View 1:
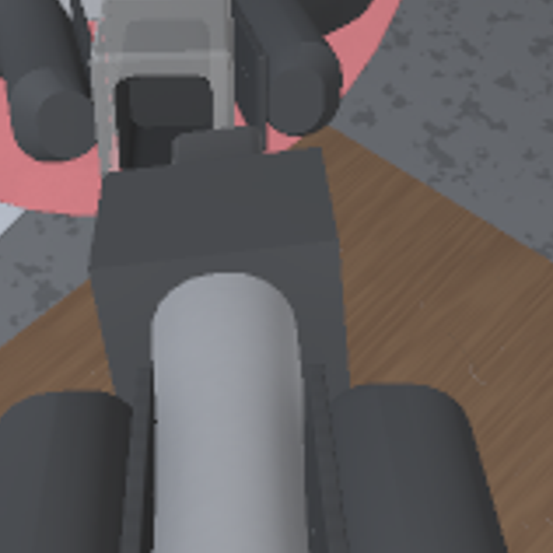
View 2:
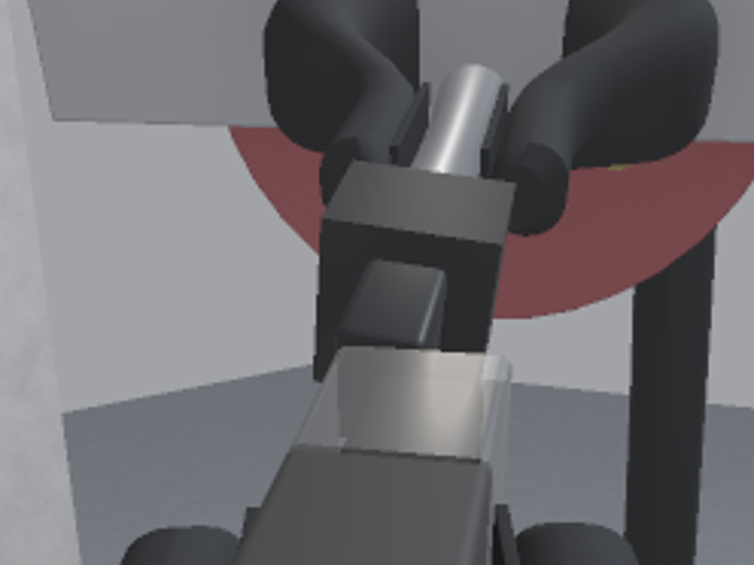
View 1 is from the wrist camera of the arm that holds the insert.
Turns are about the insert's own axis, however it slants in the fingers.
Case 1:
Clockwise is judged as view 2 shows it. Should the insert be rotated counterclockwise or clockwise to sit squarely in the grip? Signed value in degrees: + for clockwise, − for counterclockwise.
-6
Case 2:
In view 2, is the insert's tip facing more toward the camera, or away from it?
toward
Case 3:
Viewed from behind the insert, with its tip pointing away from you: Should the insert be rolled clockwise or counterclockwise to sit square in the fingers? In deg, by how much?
6° clockwise
